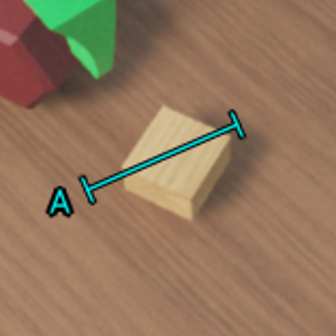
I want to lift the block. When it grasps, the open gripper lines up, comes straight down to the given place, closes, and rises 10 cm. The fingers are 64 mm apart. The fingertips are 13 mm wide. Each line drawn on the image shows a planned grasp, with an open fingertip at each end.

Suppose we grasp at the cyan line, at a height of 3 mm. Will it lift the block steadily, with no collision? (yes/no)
yes
